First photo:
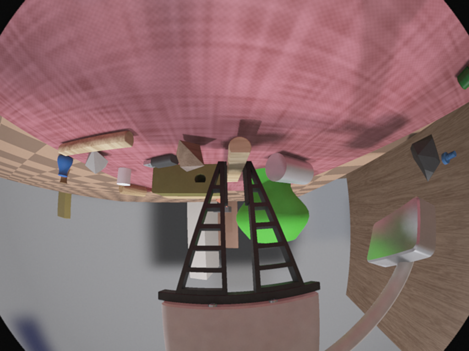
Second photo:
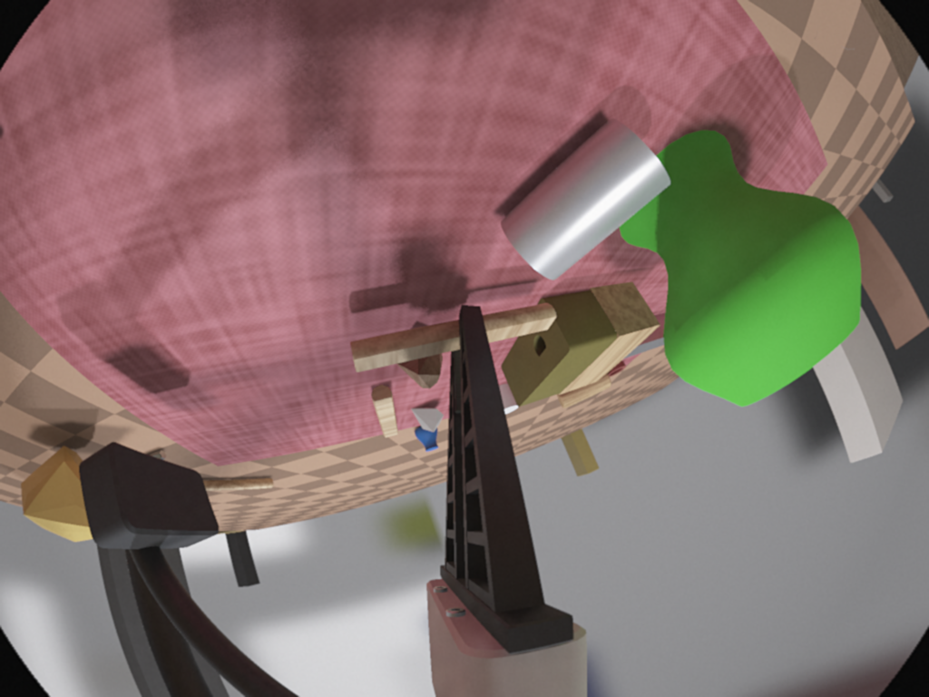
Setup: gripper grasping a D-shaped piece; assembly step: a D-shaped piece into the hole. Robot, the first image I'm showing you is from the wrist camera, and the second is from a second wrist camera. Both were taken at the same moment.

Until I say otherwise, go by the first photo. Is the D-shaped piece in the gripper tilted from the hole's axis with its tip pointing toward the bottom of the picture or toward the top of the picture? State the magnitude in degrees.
0.0°
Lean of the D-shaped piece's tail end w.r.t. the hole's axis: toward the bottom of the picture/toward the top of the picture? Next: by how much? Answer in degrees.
0.0°
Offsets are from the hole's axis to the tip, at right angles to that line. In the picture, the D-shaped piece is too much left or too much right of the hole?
Too much right
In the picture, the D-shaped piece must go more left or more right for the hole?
More left
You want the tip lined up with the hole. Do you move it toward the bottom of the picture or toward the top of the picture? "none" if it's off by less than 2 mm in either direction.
none
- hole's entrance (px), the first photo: (200, 179)
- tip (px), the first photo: (232, 178)
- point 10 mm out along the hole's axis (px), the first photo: (198, 177)
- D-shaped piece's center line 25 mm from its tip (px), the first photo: (233, 172)
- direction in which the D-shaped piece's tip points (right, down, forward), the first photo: [-0.06, 0.22, 0.97]
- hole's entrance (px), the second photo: (540, 346)
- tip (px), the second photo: (549, 316)
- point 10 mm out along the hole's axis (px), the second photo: (523, 350)
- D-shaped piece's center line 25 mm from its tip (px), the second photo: (498, 327)
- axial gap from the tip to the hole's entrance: 10.7 mm
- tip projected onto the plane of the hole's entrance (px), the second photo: (568, 312)
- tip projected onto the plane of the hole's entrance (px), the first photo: (231, 180)
